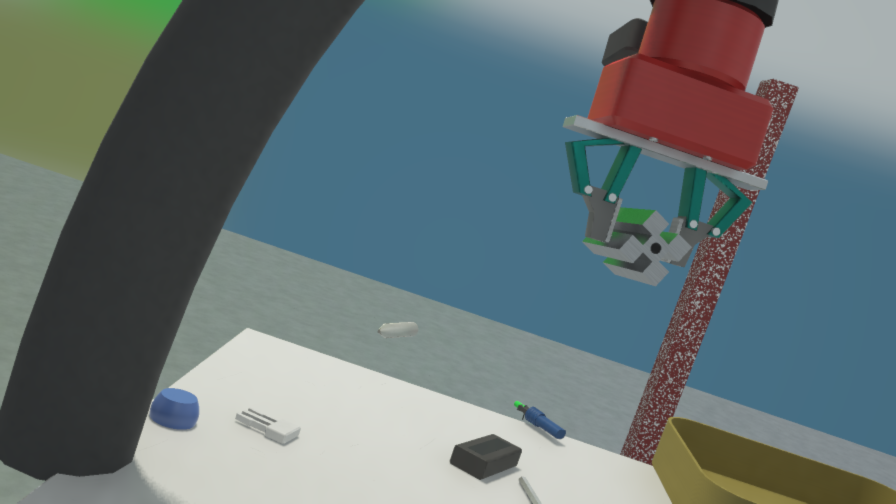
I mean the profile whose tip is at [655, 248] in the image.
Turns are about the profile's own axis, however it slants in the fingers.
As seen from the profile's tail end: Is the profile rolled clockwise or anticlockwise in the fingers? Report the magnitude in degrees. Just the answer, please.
Anticlockwise, 27°
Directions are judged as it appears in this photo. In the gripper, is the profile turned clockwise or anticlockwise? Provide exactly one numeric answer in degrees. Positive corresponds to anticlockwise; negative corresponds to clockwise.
-27
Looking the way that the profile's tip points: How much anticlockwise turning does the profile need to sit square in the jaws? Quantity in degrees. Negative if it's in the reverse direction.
-27
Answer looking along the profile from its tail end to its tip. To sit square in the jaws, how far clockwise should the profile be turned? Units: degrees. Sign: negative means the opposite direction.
27
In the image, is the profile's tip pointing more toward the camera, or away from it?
Toward
